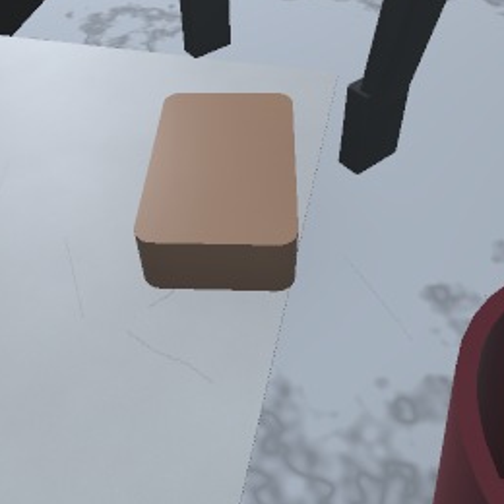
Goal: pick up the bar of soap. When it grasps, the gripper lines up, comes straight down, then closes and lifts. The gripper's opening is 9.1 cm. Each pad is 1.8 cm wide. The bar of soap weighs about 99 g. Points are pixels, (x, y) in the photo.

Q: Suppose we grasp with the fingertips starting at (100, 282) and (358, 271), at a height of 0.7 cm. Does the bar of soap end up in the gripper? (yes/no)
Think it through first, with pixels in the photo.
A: Way in: clear.
The fingers overlap it by 1.8 cm from their tips.
Width at the pads: 5.5 cm
Once gripped, the pads press on it head-on.
Weight: about 99 g
Center of mass: (223, 181), 4.1 cm horizontally from the middle of where it's gripped
The pads can hold that.
Answer: yes
